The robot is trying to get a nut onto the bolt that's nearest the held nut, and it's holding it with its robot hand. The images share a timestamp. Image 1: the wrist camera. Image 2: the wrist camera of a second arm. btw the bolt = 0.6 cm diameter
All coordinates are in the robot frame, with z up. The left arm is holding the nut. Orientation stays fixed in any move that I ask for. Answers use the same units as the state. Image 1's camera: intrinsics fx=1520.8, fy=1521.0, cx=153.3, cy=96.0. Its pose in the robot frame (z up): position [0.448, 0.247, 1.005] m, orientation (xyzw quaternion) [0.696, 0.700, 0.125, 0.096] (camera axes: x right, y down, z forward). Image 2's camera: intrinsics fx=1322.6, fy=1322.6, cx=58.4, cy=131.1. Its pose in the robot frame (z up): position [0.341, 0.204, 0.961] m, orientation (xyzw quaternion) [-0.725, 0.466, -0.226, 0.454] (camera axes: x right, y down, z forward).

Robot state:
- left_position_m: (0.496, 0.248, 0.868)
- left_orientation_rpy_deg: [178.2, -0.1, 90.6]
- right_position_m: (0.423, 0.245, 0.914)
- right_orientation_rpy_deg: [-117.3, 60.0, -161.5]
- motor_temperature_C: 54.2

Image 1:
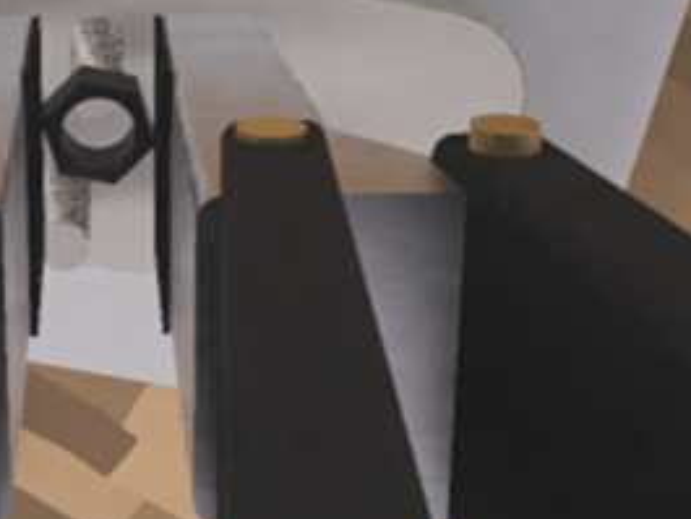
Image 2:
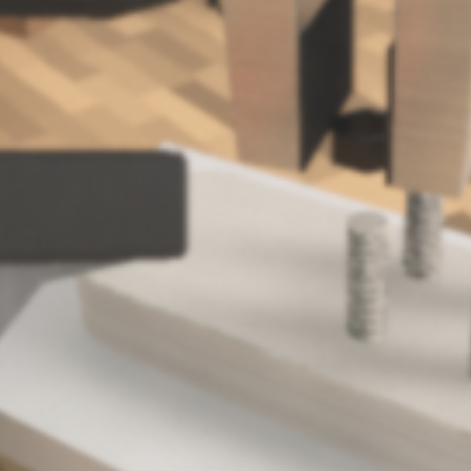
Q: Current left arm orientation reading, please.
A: [178.2, -0.1, 90.6]
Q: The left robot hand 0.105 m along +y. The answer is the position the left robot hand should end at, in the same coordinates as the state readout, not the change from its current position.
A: (0.496, 0.353, 0.868)
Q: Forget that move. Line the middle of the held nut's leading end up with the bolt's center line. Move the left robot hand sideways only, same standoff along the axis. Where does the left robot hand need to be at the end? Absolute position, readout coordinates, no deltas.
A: (0.497, 0.248, 0.868)
